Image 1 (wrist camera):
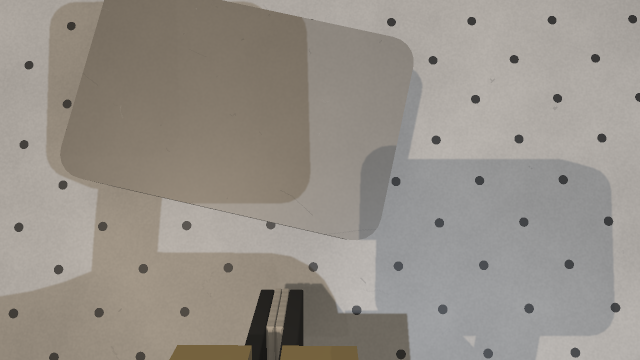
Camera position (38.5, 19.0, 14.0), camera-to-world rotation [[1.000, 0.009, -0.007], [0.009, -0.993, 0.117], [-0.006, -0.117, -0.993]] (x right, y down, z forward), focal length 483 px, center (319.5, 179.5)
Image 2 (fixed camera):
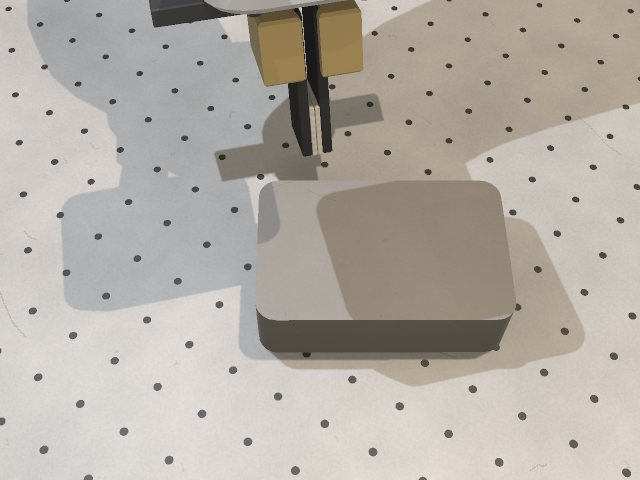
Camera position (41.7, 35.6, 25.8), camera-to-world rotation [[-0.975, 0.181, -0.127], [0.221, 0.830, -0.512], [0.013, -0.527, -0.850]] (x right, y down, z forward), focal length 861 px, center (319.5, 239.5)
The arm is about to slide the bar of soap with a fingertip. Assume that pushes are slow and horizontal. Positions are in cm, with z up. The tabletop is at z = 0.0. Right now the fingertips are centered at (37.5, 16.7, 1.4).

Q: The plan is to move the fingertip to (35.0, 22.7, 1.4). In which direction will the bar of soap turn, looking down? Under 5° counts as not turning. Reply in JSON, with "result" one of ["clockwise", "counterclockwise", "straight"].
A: {"result": "clockwise"}

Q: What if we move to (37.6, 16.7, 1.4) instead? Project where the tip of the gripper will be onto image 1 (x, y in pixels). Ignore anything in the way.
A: (287, 326)
